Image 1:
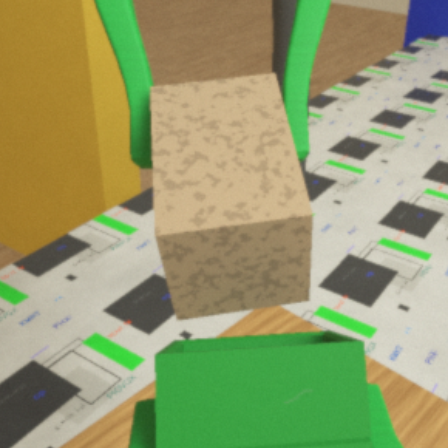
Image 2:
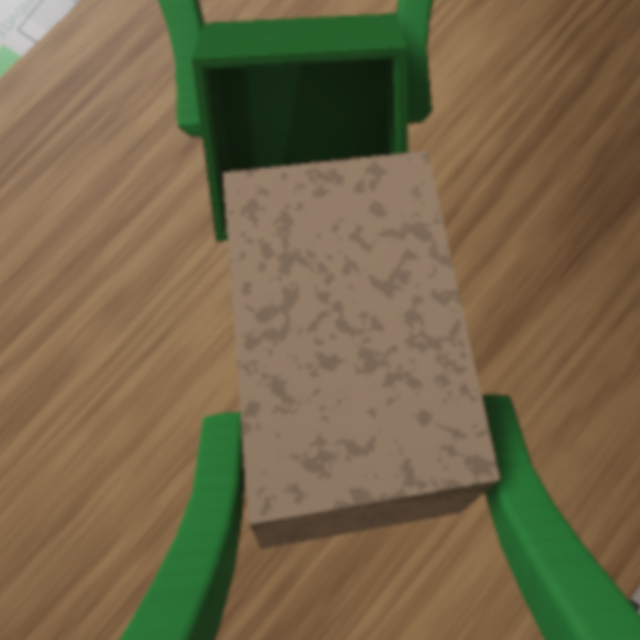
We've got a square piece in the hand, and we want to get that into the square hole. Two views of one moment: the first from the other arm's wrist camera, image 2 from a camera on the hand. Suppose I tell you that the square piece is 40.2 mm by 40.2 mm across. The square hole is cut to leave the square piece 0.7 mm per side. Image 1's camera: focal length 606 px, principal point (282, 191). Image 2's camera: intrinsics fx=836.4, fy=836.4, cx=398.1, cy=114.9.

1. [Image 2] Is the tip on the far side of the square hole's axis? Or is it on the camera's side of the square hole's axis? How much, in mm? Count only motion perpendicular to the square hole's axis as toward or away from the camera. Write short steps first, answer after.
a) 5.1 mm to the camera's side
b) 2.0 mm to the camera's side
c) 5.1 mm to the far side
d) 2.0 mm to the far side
Image 2: tip at (325, 207), square hole at (307, 148)
Image 1: tip at (239, 271), square hole at (256, 340)
Let g be the gap along the axis, d the offset away from image 2's camera, and s the offset to the right in image 2
s ≈ 3.7 mm
In image 2 it looks 12.7 mm out along the axis: 0.45 g + 0.89 d - 0.02 s = 12.7
In image 1 it looks 18.7 mm out along the axis: 1.0 g + 0.07 d = 18.7
Solving: g = 18.3 mm, d = 5.1 mm
=> c
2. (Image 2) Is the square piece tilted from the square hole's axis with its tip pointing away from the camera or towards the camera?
Towards
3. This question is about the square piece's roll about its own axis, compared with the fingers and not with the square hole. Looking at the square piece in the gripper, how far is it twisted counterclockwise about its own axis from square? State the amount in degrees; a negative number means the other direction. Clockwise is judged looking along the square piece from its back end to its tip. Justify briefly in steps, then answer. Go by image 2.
Across its tip, its midline runs from (231, 218) to (416, 196)
Square in the fingers, that would run from (231, 219) to (416, 195)
So it's rolled about 2° clockwise
=> -2
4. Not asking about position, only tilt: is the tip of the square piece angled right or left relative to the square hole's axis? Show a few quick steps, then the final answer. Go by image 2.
Tip at (325, 207)
50 mm back along its center line: (359, 448)
If it were straight, that would be at (333, 364)
The difference has a component of 26.3 px right
At about 5.77 px/mm, that's 26.3 / 5.77 = 4.6 mm
Its back end leans asin(4.6 / 50) = 5° that way, so its tip points left
=> Left
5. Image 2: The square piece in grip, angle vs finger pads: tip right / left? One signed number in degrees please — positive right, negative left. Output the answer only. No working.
-5
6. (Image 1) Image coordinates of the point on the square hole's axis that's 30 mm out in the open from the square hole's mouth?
(251, 227)
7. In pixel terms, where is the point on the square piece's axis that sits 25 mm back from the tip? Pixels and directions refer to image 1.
(230, 205)
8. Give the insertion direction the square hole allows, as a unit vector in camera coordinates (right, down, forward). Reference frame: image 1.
[0.06, 0.98, -0.17]
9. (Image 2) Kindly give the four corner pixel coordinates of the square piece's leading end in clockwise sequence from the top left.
(223, 173), (427, 151), (407, 234), (238, 255)
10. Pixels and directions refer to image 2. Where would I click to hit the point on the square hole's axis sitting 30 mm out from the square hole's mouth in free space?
(308, 215)
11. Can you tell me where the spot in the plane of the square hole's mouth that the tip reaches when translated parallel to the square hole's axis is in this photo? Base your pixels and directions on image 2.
(323, 167)
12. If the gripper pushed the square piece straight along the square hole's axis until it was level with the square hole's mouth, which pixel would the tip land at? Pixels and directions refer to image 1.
(242, 340)
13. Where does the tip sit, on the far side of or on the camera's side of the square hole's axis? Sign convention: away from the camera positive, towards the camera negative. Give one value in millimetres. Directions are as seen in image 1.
5.1
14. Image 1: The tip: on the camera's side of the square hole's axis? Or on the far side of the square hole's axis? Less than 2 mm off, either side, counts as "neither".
Far side
